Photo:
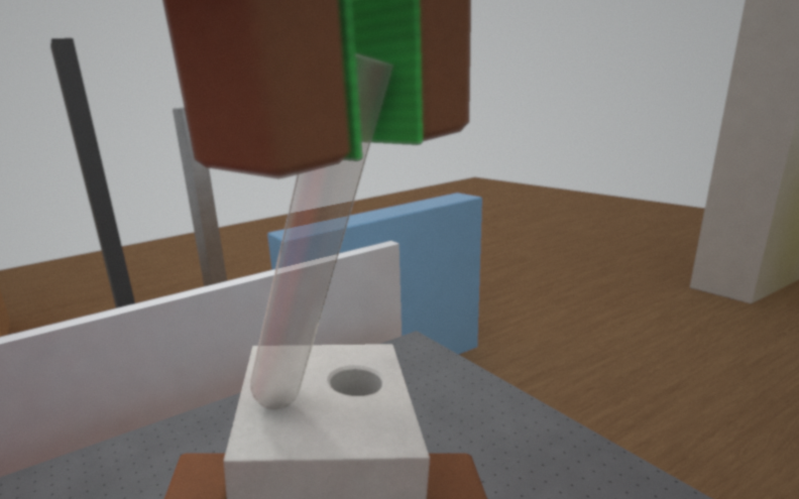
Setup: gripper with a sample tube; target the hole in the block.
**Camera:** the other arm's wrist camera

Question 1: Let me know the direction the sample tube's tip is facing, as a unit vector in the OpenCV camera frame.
[-0.24, 0.87, 0.44]
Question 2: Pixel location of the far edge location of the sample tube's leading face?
[271, 394]
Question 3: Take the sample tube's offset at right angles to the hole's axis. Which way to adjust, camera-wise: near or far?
Far.
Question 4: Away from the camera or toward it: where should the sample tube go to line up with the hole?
Away from it
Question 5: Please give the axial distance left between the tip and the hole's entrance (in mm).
0 mm
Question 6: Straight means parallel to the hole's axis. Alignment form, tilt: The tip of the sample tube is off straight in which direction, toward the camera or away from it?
The tip is off straight by 8° away from the camera.
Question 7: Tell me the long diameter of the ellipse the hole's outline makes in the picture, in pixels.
53 px
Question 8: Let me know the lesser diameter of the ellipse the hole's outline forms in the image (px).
28 px
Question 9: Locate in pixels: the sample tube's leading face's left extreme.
[259, 400]
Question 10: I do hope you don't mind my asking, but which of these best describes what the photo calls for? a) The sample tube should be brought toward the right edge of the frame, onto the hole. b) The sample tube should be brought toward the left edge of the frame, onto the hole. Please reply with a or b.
a
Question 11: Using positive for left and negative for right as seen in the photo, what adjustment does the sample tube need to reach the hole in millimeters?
-15 mm
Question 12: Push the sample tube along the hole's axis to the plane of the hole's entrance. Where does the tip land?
[270, 404]
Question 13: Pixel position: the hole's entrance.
[356, 379]
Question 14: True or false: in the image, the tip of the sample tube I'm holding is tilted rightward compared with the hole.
False
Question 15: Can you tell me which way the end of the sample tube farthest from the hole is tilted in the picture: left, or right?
Right
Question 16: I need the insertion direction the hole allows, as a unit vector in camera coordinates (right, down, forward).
[0.00, 0.94, 0.34]
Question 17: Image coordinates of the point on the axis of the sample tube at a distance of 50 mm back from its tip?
[345, 110]
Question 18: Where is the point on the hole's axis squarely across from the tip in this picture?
[356, 378]
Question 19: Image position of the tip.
[270, 402]
